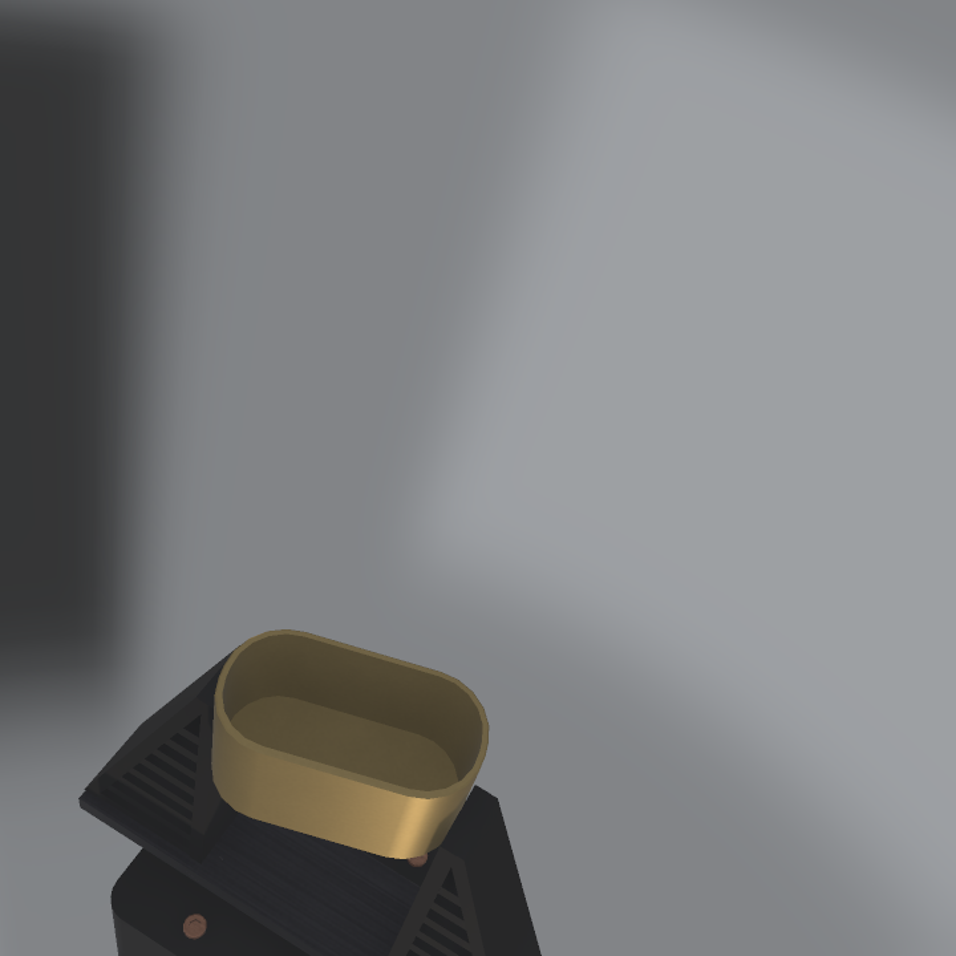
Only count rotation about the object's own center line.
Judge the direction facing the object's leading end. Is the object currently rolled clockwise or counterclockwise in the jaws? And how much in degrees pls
16° counterclockwise
